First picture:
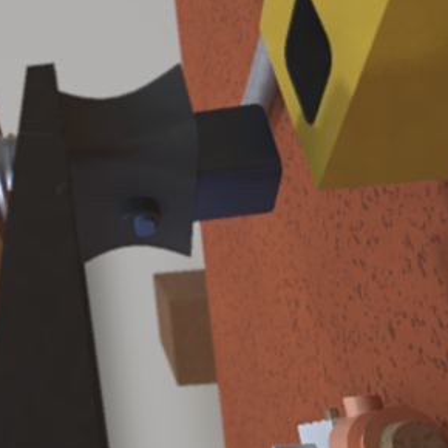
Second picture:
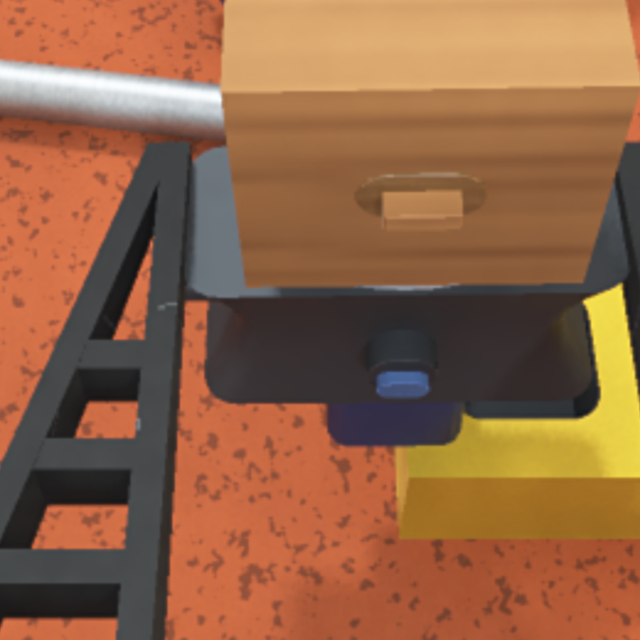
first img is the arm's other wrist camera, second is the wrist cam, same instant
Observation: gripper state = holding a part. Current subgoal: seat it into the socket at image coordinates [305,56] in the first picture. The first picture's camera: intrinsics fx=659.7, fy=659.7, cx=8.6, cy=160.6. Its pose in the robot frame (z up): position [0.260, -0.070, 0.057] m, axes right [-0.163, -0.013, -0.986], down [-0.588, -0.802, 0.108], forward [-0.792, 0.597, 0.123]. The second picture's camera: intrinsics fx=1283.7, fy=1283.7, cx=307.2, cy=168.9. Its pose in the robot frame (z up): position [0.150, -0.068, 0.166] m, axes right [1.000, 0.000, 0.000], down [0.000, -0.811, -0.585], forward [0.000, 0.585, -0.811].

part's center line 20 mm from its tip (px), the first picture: [153, 172]

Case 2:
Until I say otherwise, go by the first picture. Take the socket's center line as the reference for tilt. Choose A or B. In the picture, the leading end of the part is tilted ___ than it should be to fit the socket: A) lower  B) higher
B

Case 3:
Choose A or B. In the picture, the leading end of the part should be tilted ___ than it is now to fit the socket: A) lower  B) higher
A
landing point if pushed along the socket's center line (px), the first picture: [299, 154]
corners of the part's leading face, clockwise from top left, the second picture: [328, 332], [450, 330], [458, 445], [330, 446]
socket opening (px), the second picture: [521, 352]

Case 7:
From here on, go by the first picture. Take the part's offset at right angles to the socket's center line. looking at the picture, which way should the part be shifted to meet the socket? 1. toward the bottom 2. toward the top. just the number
2

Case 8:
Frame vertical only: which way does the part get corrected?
Toward the top
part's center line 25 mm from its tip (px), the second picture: [398, 282]
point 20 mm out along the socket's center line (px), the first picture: [181, 71]
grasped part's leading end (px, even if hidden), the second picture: [391, 386]
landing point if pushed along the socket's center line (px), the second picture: [389, 407]
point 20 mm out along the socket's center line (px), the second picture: [544, 269]
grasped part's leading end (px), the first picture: [266, 158]

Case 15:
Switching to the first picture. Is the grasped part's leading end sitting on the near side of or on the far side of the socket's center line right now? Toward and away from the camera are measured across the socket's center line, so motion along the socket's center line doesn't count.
far side

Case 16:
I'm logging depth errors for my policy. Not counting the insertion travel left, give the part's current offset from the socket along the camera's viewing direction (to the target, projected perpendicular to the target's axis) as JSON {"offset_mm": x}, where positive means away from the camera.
{"offset_mm": 8.5}

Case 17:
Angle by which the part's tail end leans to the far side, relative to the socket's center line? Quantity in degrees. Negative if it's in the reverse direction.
0.6
